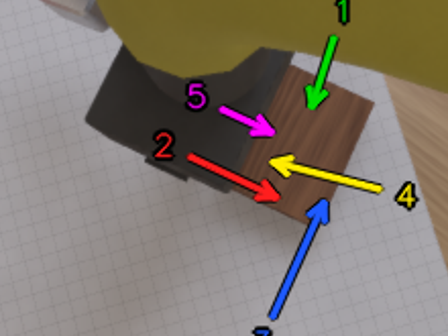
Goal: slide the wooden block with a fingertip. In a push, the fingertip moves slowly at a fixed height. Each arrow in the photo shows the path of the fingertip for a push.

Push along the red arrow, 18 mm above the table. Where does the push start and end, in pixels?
From (190, 156) to (275, 197)

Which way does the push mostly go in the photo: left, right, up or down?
right

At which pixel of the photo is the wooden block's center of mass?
(298, 146)

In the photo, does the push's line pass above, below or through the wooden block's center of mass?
Below it

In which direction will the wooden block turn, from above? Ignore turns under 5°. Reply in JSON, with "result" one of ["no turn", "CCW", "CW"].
{"result": "CCW"}
